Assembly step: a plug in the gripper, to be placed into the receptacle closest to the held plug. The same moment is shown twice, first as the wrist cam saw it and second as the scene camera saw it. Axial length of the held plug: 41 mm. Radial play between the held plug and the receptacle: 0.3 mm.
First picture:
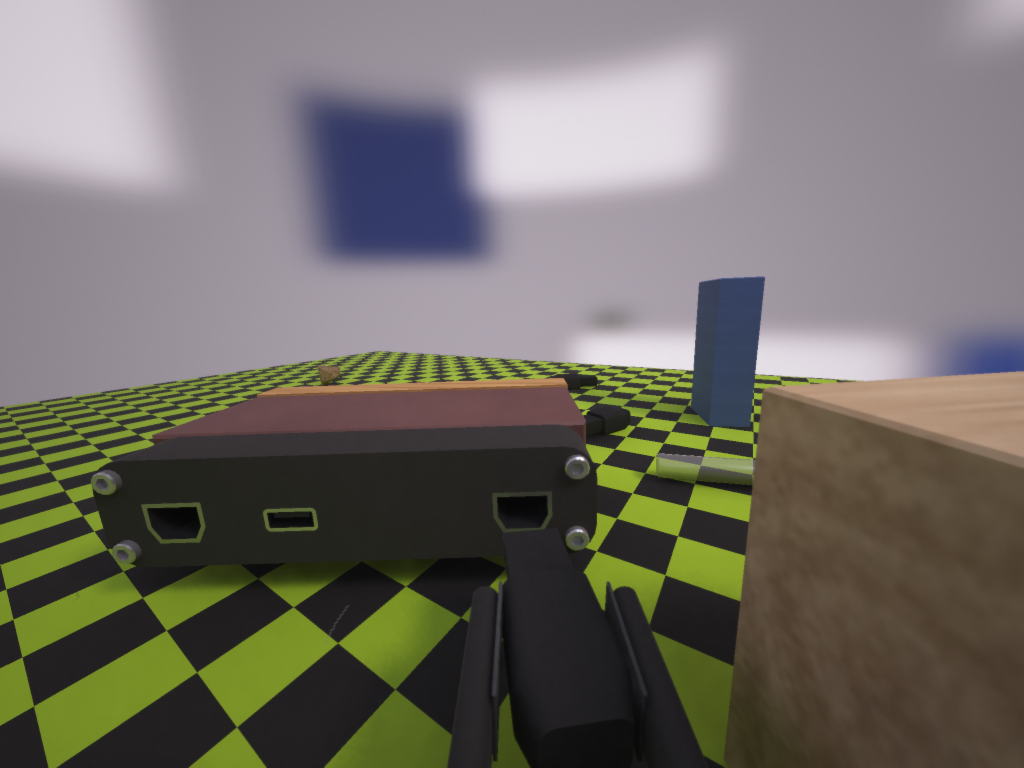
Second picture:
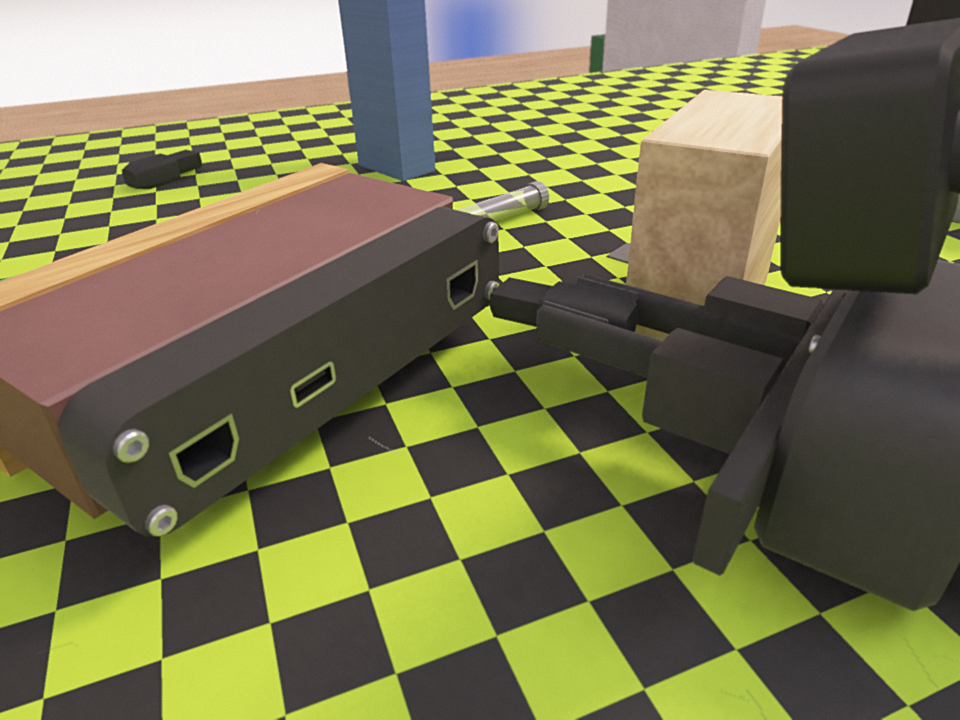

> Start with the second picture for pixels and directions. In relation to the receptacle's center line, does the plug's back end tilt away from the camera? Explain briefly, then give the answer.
If it were straight, the plug would be seen about 60° from end-on
It's seen about 66° from end-on
Its back end leans 66 - 60 = 6° away from the camera, so its tip points towards the camera
So: yes
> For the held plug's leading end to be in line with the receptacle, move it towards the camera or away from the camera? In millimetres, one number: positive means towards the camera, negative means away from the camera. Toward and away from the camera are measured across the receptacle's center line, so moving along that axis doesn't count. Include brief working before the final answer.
The second picture: tip at (499,298), receptacle at (463,286)
The first picture: tip at (530,546), receptacle at (522,512)
Let g be the gap along the axis, d the offset away from the second picture's camera, and s the offset downward in the second picture
s ≈ 0.2 mm
In the second picture it looks 11.6 mm out along the axis: 0.84 g + 0.54 d = 11.6
In the first picture it looks 1.5 mm across the axis (right is positive): 0.84 d - 0.55 s = 1.5
Solving: g = 12.6 mm, d = 1.9 mm
So: 1.9
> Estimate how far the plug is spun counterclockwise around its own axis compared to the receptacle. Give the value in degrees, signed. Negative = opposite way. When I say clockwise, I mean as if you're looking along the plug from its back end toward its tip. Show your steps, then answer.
Across its tip, its midline runs from (499,284) to (499,311)
Matched to the receptacle, that would run from (498,285) to (499,310)
So it's rolled about 2° clockwise
So: -2
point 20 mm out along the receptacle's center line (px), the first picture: (524,564)
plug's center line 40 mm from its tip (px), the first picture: (583,743)
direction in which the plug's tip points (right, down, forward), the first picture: [-0.14, -0.19, 0.97]
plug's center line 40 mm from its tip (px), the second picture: (626,325)
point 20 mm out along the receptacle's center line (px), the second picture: (517,303)
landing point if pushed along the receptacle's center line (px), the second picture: (465,287)
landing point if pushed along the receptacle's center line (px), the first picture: (528,516)
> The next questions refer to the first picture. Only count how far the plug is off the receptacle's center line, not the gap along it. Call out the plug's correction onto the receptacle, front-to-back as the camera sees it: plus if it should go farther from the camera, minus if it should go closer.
-1.2 mm
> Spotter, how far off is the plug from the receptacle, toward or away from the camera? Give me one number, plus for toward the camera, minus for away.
-1.2 mm
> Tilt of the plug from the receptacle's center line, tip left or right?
left
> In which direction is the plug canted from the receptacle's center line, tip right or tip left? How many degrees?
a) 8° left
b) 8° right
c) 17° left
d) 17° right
a
